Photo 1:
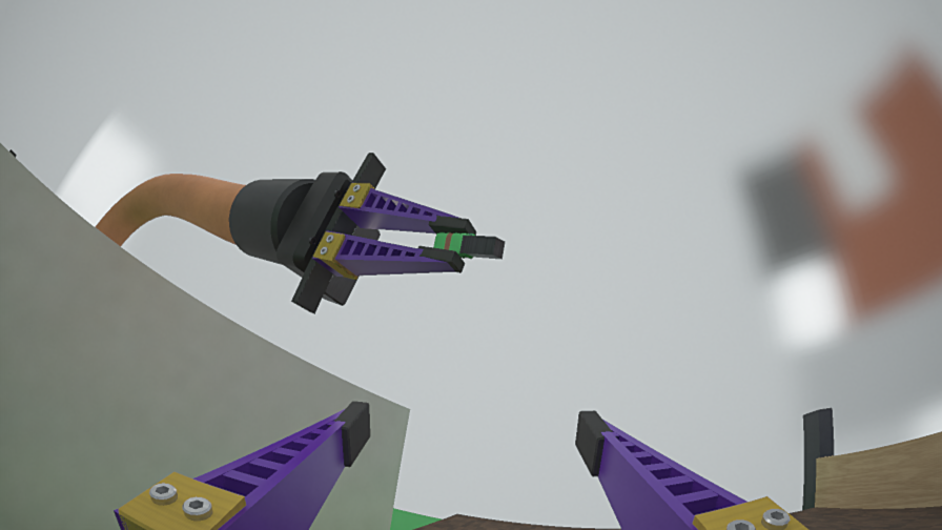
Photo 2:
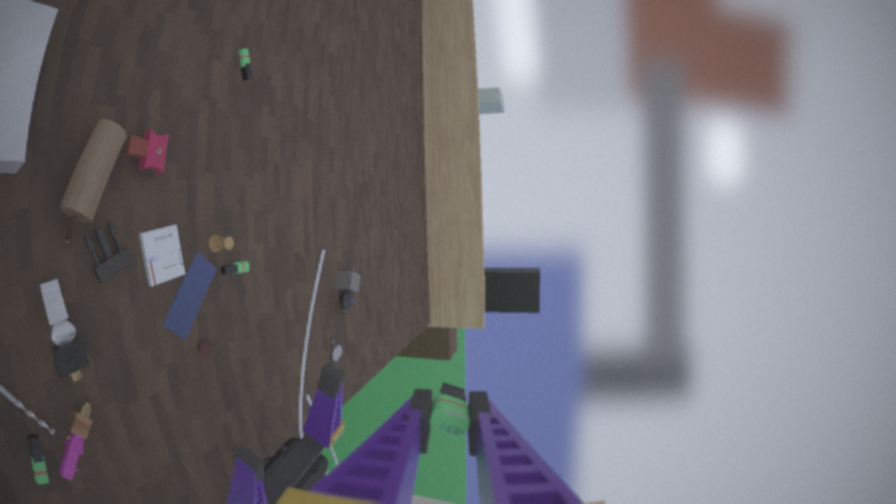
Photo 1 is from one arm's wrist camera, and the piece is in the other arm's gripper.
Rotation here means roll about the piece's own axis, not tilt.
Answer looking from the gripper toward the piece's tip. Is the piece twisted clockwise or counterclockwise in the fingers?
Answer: clockwise
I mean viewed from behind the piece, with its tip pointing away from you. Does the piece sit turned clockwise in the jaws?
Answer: yes
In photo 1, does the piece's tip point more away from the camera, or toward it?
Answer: toward
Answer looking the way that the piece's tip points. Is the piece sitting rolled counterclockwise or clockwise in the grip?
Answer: clockwise
